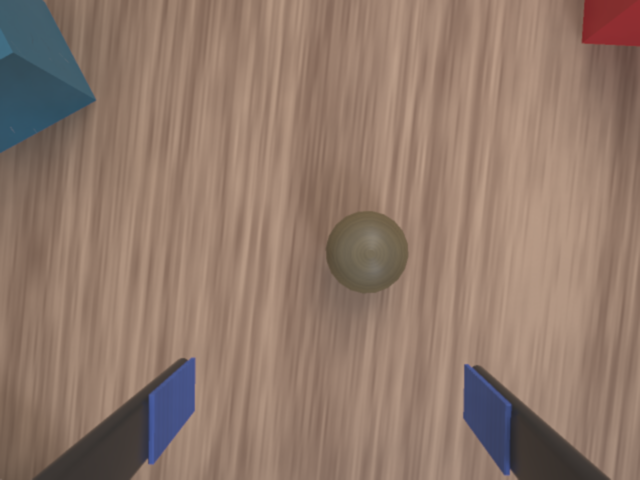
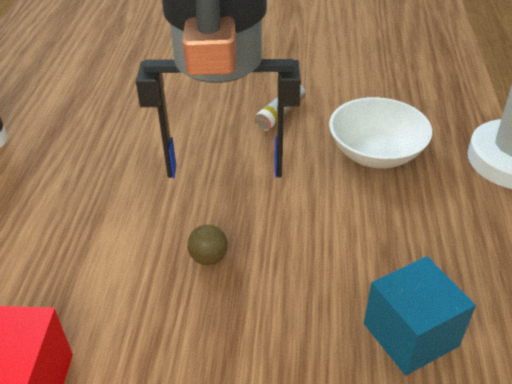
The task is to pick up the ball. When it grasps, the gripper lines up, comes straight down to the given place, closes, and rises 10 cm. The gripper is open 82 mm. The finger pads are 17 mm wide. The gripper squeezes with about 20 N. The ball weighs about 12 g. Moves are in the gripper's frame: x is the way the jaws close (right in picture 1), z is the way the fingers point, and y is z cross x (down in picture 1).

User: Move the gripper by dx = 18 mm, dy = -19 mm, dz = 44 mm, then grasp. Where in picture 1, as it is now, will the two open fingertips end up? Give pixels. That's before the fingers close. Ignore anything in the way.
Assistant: (273, 300) and (474, 305)

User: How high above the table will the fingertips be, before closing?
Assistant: 18 mm

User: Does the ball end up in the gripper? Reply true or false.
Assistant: false

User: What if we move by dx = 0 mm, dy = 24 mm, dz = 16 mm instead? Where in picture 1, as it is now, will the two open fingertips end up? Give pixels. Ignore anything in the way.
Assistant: (209, 437) and (447, 444)

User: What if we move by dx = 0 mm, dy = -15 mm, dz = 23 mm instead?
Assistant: (216, 320) and (443, 325)

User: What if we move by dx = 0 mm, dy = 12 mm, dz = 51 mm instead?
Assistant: (233, 369) and (424, 374)

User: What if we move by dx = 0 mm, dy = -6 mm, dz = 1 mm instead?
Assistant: (196, 364) and (462, 370)
